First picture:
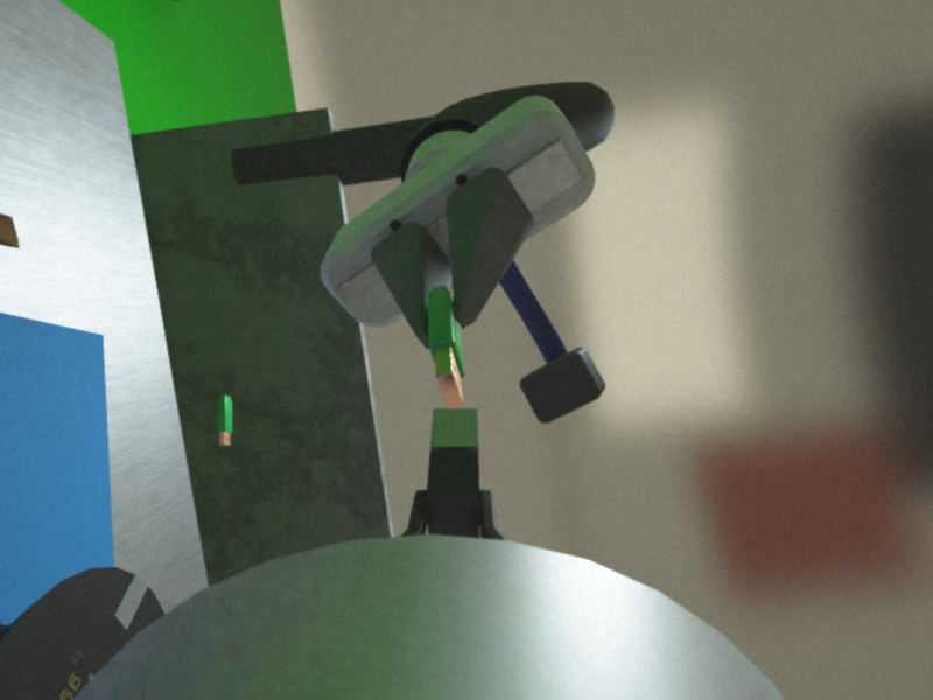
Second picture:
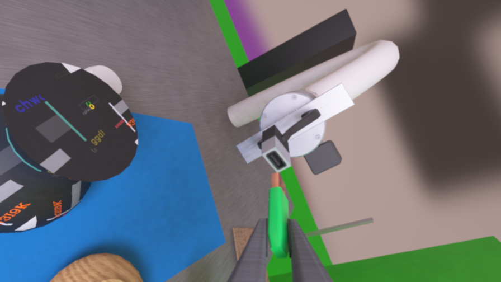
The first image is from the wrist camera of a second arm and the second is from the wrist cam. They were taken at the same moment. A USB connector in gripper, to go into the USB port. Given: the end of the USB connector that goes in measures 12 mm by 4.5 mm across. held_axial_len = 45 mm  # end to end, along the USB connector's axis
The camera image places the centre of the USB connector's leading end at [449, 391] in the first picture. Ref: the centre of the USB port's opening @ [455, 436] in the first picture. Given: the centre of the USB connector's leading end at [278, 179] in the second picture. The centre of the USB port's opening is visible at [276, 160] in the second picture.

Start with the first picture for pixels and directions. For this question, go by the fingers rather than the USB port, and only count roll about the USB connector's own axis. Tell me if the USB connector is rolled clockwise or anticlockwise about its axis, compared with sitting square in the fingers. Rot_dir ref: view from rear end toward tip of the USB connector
Anticlockwise

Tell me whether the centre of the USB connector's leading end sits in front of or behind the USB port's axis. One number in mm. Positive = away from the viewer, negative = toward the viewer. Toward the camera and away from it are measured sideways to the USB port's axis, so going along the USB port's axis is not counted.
-4.1

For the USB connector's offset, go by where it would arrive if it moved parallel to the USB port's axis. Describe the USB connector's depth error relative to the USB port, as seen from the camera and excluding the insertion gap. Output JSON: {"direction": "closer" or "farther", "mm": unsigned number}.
{"direction": "closer", "mm": 4.1}

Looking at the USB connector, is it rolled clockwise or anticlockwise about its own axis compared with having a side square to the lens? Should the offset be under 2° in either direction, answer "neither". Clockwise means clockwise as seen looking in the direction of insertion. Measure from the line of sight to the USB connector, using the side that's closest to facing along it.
Clockwise

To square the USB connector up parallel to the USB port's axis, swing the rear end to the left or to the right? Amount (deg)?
Right, 5°

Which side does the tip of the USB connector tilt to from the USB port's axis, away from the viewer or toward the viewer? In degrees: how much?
Away, 4°

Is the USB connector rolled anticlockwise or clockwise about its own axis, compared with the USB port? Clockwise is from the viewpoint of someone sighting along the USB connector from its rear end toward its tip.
Clockwise

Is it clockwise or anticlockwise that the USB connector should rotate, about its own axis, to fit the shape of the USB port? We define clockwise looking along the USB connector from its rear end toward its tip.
Anticlockwise
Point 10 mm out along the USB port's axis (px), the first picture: [456, 410]
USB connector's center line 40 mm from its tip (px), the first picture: [443, 308]
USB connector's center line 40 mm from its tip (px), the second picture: [279, 241]
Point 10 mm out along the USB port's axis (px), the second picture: [276, 170]
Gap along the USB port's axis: 13.0 mm
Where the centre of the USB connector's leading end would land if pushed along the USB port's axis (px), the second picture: [277, 165]
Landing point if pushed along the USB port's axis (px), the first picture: [448, 424]

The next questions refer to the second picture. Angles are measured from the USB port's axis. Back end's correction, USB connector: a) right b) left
a

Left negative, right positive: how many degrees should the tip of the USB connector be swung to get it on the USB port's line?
-2°
